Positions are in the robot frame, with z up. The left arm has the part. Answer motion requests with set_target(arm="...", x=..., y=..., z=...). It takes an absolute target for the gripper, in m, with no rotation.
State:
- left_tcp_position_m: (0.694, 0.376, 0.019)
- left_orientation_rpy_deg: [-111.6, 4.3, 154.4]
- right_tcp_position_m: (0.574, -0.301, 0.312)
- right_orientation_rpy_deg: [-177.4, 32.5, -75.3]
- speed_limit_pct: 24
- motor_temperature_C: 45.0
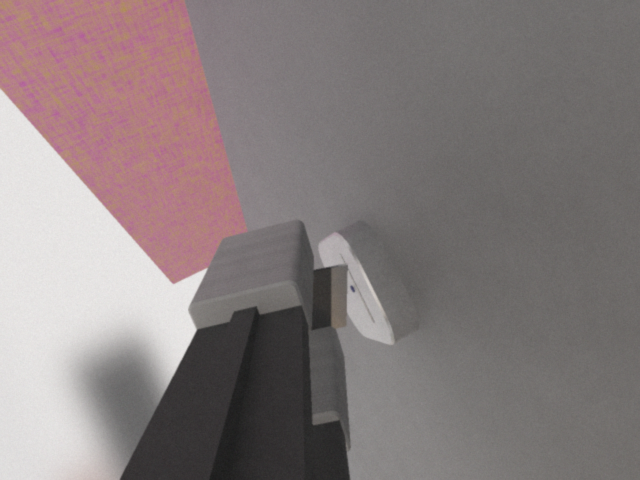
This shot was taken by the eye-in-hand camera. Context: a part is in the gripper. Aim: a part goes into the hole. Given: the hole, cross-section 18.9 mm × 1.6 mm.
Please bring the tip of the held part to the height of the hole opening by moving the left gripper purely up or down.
set_target(arm="left", x=0.694, y=0.376, z=0.015)

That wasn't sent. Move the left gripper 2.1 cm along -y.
set_target(arm="left", x=0.694, y=0.355, z=0.019)
